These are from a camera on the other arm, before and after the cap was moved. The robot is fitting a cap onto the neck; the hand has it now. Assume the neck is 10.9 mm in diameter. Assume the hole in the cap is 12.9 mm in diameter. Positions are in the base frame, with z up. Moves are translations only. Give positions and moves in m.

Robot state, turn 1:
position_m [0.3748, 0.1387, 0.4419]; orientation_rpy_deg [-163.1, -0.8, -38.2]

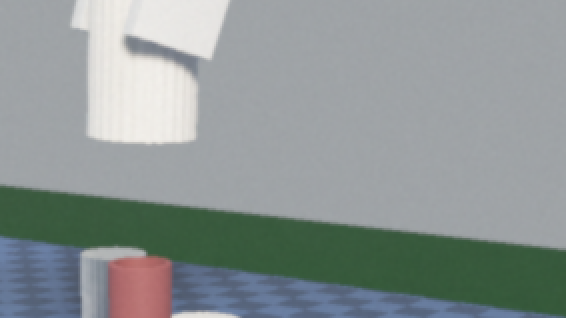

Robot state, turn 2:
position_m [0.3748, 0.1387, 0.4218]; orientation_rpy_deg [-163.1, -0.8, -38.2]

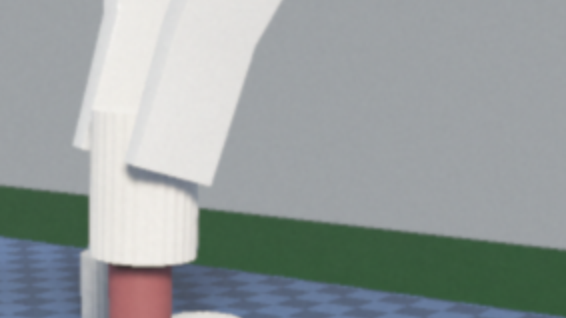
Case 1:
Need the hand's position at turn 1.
[0.3748, 0.1387, 0.4419]
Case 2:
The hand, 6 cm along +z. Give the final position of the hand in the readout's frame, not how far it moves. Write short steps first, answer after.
Now at [0.3748, 0.1387, 0.4218]
Move by [0.0000, 0.0000, 0.0600]
x: 0.3748 + 0.0000 = 0.3748
y: 0.1387 + 0.0000 = 0.1387
z: 0.4218 + 0.0600 = 0.4818
=> [0.3748, 0.1387, 0.4818]
